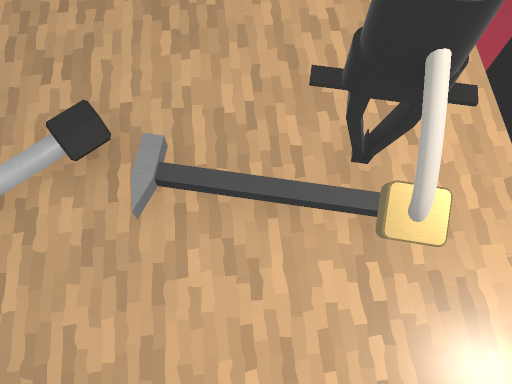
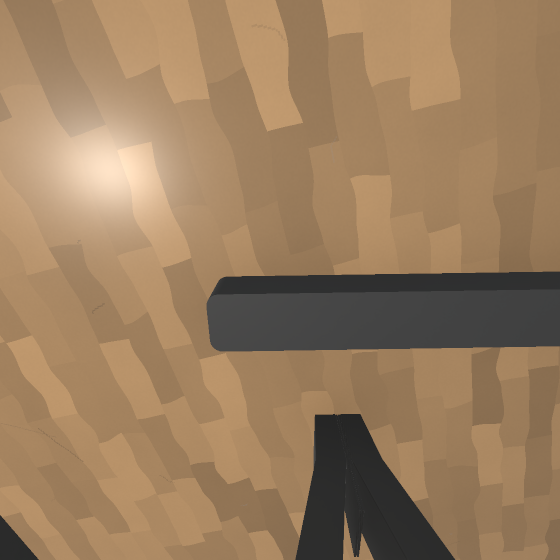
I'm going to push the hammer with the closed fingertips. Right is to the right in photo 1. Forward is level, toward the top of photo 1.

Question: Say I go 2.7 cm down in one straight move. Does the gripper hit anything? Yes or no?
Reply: Yes
